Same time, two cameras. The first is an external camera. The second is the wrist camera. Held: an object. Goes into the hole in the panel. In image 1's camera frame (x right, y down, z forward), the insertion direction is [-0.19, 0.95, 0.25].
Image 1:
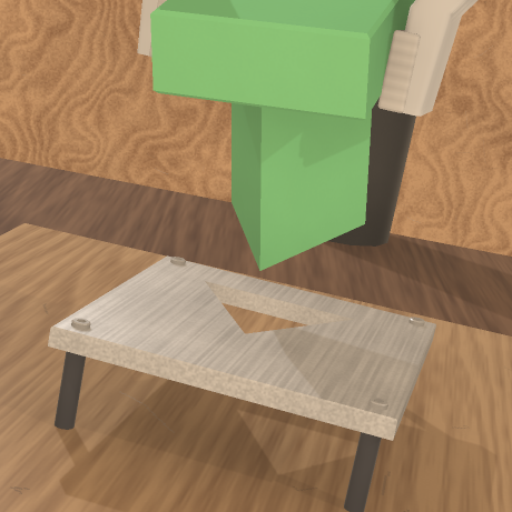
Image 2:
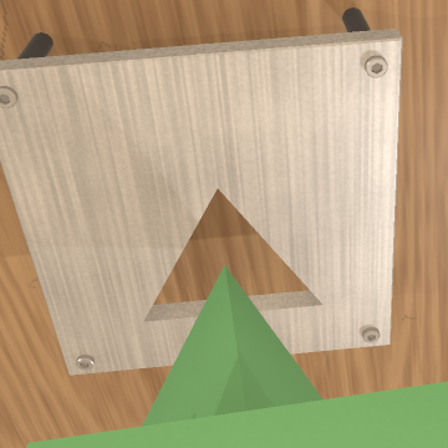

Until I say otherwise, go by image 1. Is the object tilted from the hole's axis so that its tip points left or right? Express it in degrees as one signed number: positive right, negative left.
9
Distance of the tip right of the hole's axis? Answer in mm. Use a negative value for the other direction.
0.3
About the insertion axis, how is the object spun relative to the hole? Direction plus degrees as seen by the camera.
CW 3°
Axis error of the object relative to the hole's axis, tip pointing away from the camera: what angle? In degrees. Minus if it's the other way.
17
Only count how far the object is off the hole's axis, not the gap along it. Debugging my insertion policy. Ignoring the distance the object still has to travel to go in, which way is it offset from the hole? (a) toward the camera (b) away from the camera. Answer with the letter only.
b
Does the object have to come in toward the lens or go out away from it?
in
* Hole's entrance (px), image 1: (268, 310)
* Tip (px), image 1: (285, 231)
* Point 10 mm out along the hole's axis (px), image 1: (275, 276)
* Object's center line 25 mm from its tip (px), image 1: (287, 149)
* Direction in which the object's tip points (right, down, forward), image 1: [0.00, 0.86, 0.50]
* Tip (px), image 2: (231, 366)
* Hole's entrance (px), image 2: (228, 275)
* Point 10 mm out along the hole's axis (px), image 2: (228, 307)
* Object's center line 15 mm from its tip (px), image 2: (237, 415)
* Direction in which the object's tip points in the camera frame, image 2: [-0.15, -0.15, 0.98]
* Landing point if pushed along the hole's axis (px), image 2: (231, 285)
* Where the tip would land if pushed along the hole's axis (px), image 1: (270, 307)
